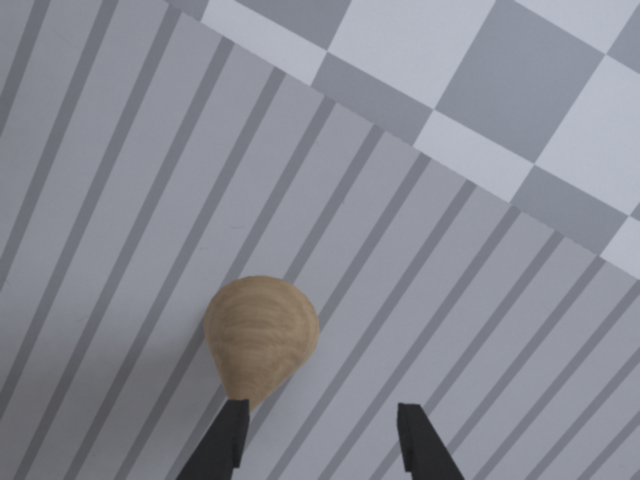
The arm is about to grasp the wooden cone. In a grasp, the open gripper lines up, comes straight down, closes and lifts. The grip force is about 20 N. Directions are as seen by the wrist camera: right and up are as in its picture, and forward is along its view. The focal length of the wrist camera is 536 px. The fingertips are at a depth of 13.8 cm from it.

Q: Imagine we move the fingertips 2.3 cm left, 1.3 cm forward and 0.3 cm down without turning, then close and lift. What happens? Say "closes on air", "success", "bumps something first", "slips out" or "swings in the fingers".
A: success

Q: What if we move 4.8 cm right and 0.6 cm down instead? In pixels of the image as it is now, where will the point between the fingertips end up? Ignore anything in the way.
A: (507, 435)
